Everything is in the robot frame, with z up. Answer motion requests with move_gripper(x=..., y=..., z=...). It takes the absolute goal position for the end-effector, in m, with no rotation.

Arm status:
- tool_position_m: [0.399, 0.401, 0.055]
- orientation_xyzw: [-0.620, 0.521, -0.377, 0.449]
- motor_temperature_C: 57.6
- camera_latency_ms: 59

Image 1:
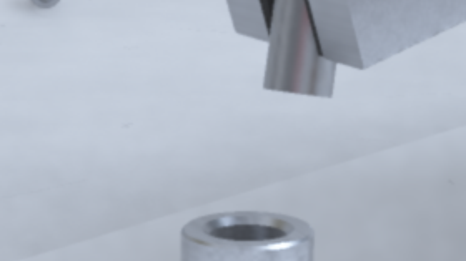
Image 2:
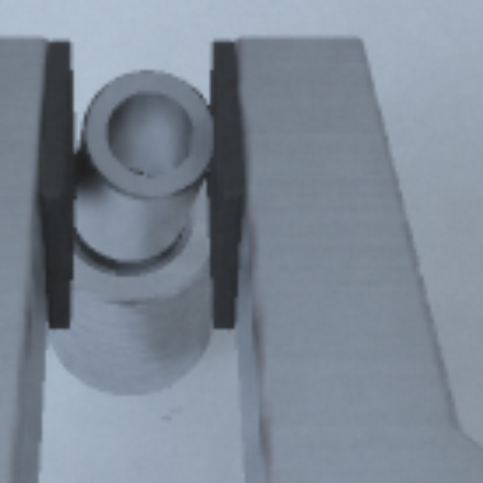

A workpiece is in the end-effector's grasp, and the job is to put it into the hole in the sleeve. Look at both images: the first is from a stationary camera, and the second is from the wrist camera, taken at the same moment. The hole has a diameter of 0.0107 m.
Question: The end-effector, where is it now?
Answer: [0.399, 0.401, 0.055]
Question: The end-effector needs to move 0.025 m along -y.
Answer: move_gripper(x=0.399, y=0.376, z=0.055)
